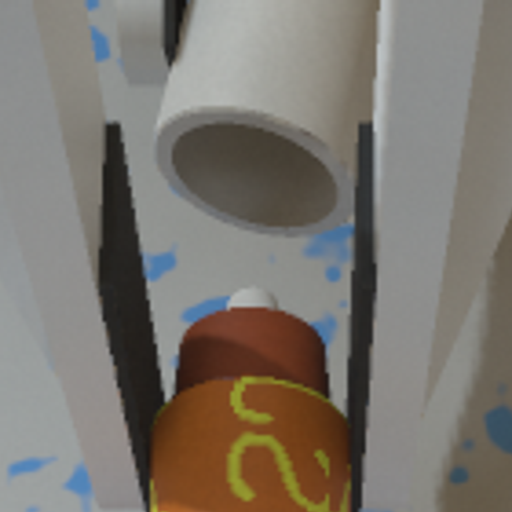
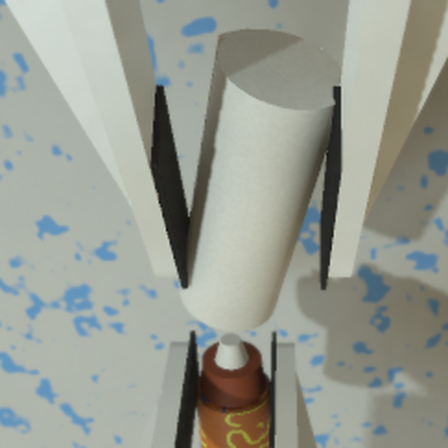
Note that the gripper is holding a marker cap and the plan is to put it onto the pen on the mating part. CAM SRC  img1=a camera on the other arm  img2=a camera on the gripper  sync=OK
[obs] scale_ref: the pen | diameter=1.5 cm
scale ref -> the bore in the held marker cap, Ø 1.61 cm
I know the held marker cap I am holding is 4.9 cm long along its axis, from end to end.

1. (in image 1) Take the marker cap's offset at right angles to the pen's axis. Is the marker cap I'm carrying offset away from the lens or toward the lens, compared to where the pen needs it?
It's offset toward the lens.
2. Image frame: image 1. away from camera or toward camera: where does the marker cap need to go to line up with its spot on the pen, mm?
away from camera, 1.3 mm
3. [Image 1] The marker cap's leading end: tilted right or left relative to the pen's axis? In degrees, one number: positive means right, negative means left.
-12.3
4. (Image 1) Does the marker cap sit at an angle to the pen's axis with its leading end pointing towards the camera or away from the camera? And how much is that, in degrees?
away, 10.8°
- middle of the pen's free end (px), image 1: [253, 303]
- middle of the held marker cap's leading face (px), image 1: [254, 178]
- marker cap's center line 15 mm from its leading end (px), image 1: [290, 32]
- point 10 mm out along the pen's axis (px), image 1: [254, 213]
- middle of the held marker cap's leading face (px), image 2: [228, 294]
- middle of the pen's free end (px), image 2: [230, 339]
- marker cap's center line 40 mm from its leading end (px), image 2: [270, 123]
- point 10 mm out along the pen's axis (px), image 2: [228, 302]
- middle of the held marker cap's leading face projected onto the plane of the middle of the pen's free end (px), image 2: [230, 343]
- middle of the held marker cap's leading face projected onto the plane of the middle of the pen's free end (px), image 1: [253, 294]
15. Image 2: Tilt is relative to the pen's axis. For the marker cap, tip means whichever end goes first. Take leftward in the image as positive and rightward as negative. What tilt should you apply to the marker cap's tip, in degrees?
-11.8°
